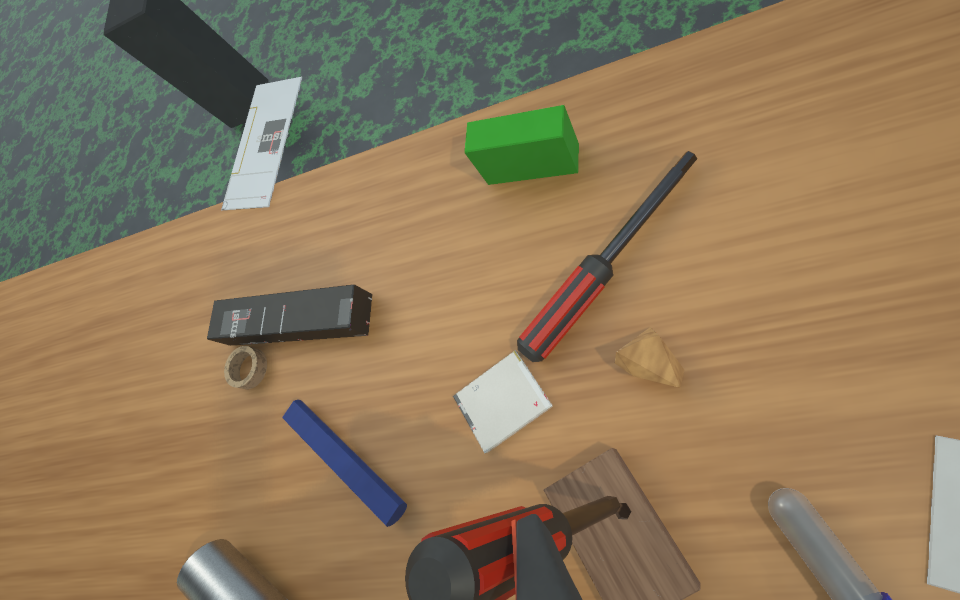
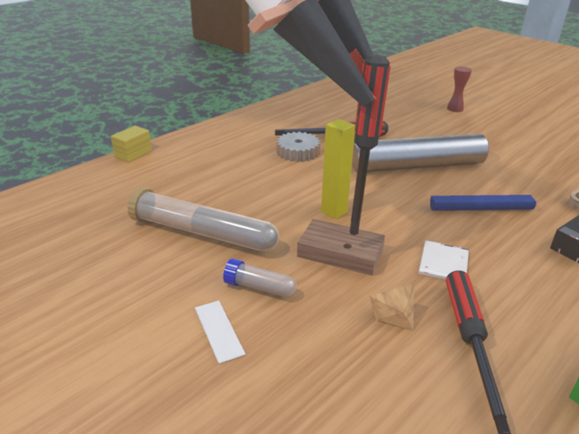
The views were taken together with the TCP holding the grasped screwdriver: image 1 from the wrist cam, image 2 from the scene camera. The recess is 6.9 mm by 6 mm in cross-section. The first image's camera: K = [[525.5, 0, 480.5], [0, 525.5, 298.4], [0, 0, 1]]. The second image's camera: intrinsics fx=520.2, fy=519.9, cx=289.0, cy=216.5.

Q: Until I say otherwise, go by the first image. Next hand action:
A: Tilt the grasped screwdriver's tail end 7.0° right and 3.9° up in the image, pivoting on its leading end. Twist it 6.0° counterclockwise, as seen from its tail end. Move the grasped screwdriver 1.9 mm right and 3.0 mm down in the image. Then slide it straight in.
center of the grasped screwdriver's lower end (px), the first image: [612, 504]
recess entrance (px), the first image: [622, 511]
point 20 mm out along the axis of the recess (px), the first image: [614, 514]
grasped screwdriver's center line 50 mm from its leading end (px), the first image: [566, 524]
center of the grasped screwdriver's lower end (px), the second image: [353, 233]
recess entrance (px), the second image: [347, 246]
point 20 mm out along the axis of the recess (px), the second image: [349, 223]
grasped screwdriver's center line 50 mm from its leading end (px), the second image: [362, 167]
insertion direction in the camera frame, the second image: [-0.01, 0.83, 0.56]
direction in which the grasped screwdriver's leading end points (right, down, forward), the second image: [-0.07, 0.89, 0.44]
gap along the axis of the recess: 12.1 mm
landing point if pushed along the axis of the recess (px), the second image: [352, 247]
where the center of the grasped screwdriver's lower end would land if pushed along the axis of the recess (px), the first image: [616, 502]
